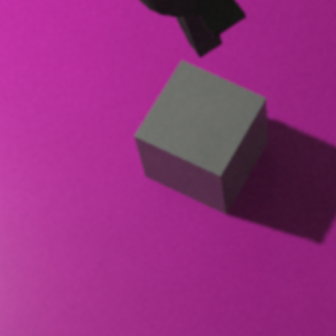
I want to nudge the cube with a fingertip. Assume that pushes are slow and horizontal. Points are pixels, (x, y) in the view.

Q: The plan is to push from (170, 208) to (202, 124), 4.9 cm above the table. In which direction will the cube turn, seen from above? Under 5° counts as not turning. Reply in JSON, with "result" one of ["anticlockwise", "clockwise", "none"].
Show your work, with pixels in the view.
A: In the view, it goes mostly up.
The center of mass is at (204, 138). Projected to the push's height, it's at (202, 125).
The push's line passes through the center of mass.
Pushing up, through the center of mass, slides it with almost no turn.
Answer: {"result": "none"}
